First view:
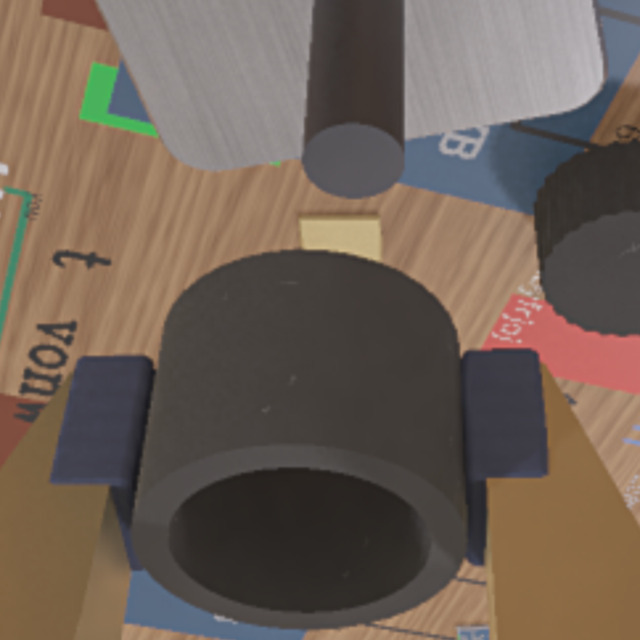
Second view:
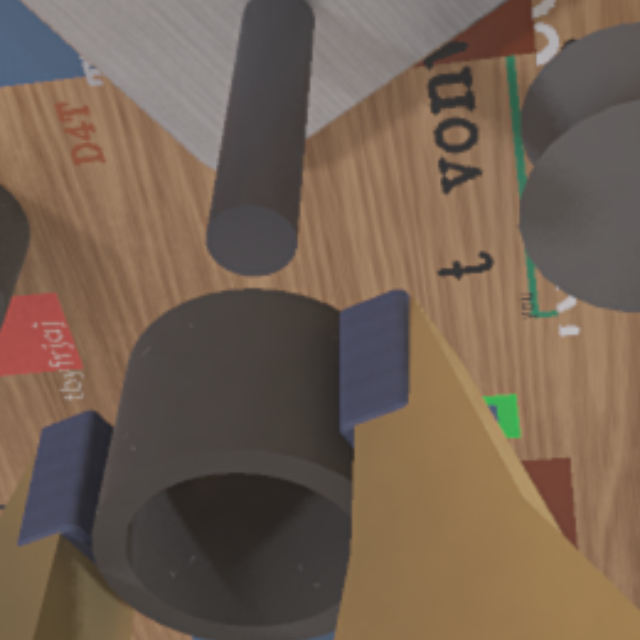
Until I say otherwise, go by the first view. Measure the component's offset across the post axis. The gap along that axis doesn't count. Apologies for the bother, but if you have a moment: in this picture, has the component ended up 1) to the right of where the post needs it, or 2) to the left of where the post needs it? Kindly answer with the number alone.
2
